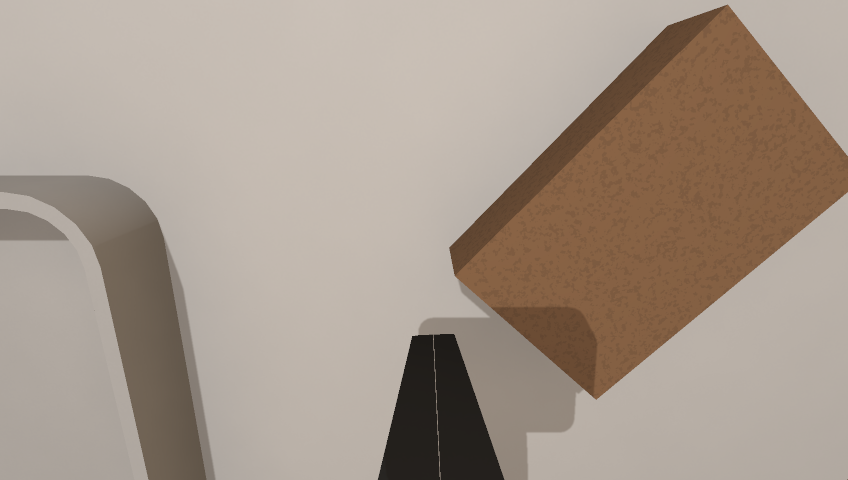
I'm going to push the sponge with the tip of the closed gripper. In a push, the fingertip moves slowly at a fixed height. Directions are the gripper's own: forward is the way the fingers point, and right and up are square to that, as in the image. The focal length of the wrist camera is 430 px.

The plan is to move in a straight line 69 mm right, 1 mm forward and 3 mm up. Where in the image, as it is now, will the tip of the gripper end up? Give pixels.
(634, 322)

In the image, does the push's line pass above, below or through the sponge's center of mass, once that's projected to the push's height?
Below it

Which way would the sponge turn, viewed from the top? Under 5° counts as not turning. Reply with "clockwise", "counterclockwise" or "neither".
counterclockwise

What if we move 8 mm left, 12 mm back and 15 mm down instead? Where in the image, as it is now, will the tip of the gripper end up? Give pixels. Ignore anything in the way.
(413, 397)

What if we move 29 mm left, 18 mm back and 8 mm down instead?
(344, 402)

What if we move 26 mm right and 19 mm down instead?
(507, 376)

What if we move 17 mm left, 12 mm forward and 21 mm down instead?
(391, 361)
